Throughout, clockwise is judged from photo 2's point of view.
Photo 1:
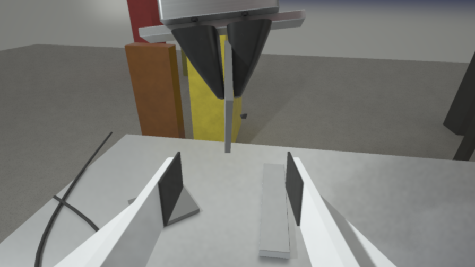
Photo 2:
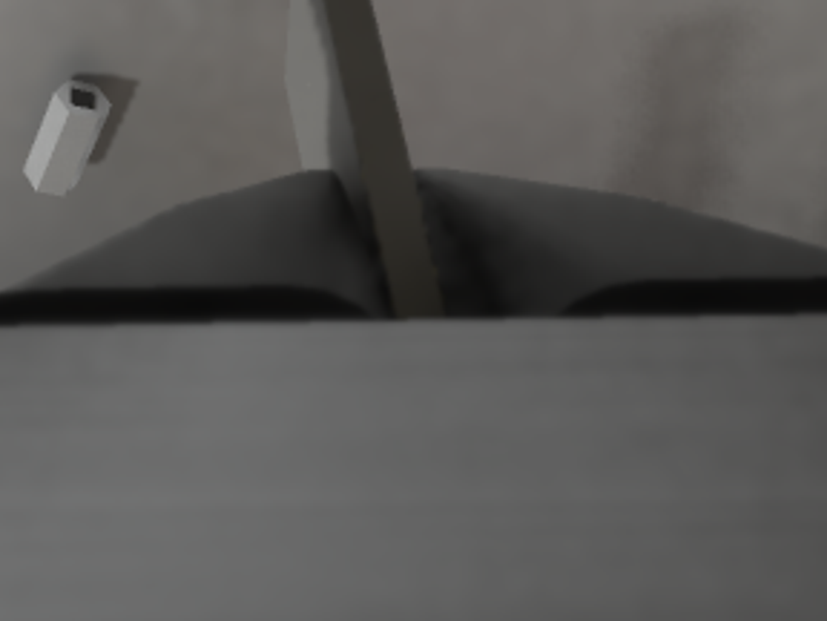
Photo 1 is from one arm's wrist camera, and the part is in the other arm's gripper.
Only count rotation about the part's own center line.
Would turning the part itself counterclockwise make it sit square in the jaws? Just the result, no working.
No
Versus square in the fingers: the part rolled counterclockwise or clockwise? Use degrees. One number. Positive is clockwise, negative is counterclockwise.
-9
